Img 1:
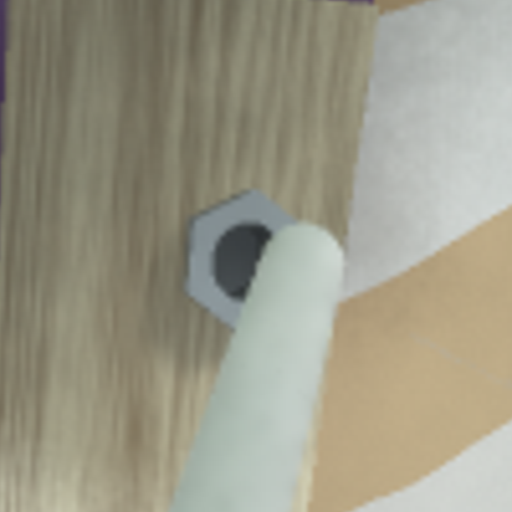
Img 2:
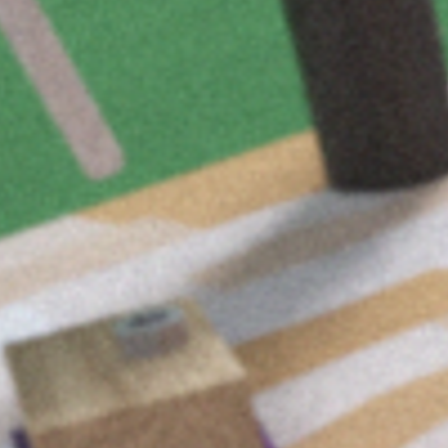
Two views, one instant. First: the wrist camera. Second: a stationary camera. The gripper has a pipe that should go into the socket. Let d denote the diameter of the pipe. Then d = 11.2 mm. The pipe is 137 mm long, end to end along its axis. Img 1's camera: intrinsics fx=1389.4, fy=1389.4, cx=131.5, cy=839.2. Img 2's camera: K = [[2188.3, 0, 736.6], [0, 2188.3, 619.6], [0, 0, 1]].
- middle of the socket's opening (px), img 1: (247, 262)
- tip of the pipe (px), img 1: (302, 267)
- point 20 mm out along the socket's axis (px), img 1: (268, 268)
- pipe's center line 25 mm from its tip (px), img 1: (282, 335)
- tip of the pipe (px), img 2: (105, 165)
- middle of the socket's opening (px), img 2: (148, 319)
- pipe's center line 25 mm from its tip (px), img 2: (63, 93)
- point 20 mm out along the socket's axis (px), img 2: (130, 253)
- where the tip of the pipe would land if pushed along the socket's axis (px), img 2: (147, 318)
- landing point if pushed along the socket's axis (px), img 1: (248, 253)
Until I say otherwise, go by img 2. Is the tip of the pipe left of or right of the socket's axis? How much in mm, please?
0.2 mm left
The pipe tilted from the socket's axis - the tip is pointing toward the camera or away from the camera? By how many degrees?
18 degrees away
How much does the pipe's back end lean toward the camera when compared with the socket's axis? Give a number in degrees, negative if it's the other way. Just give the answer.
+18
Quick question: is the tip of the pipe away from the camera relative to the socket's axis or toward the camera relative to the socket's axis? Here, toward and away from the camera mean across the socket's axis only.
away
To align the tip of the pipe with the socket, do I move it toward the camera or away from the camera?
toward
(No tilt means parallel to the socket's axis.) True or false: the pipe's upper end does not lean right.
true
